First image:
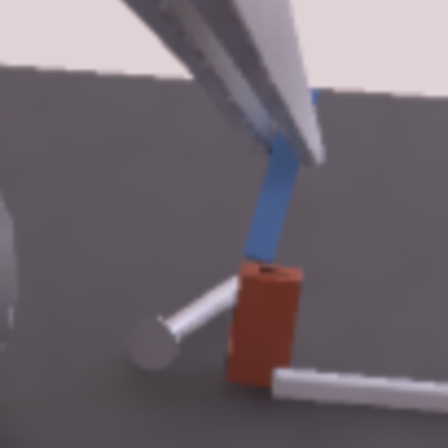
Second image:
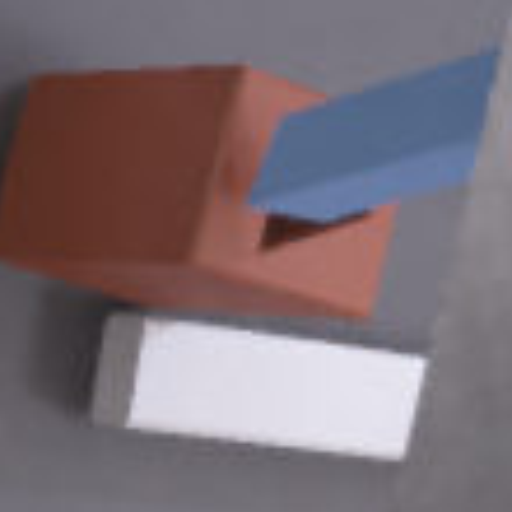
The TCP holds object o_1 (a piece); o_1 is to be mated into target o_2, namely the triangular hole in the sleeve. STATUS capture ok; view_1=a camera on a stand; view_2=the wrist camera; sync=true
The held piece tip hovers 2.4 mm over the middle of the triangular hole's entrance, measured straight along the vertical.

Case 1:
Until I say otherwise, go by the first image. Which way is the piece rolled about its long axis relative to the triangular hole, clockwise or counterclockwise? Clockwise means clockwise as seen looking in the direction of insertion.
clockwise
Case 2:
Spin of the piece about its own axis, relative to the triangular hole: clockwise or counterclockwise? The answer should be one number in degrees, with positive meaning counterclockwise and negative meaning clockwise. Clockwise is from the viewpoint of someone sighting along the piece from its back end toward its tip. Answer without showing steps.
-21
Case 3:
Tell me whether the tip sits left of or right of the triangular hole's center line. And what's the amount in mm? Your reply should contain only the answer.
4.0 mm left
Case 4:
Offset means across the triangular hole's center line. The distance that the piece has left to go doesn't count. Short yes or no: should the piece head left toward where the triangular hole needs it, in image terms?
No
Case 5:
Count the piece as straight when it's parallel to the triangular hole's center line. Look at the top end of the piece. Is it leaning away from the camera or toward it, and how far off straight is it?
Away from the camera, 16 degrees
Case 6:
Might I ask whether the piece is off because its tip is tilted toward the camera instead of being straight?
Yes
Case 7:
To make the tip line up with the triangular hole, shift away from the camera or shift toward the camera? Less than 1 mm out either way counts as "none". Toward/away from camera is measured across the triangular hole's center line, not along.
none
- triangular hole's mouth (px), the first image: (270, 271)
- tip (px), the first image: (255, 259)
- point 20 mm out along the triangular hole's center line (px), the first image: (281, 189)
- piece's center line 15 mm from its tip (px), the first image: (272, 199)
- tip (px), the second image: (280, 182)
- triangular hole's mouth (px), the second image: (309, 194)
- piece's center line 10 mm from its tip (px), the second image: (398, 146)
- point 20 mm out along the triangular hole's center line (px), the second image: (503, 195)
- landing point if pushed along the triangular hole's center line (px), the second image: (258, 182)
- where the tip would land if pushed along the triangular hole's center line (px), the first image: (254, 269)
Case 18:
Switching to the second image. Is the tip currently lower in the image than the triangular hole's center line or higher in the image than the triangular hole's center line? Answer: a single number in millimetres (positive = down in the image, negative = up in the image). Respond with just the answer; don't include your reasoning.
-0.7
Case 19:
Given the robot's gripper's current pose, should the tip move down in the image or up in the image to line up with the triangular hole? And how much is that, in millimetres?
0.7 mm down
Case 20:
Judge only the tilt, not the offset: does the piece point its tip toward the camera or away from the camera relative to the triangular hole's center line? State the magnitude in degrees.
13° toward
